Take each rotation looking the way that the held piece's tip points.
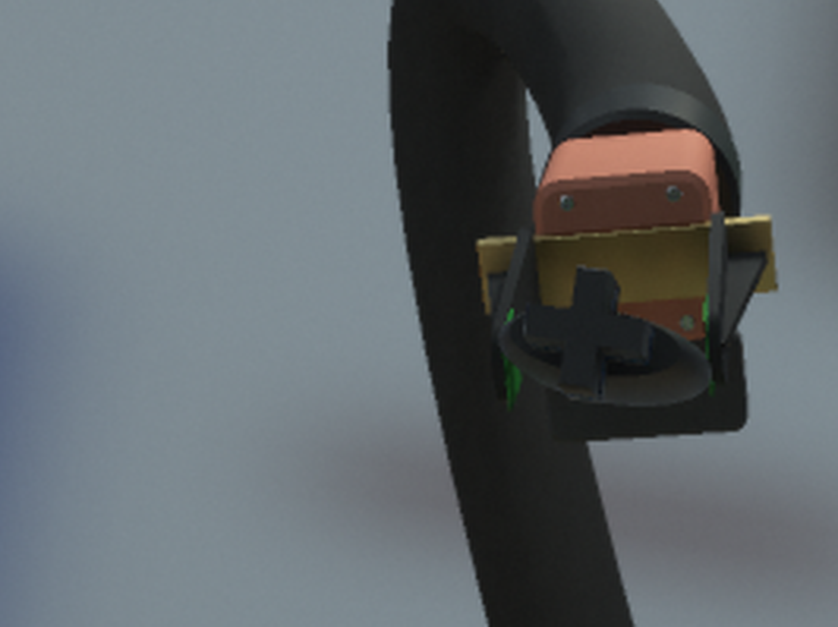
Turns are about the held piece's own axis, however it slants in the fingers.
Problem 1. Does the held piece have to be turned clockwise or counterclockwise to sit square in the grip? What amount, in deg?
clockwise, 13°

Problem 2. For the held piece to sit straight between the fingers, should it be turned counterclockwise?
no
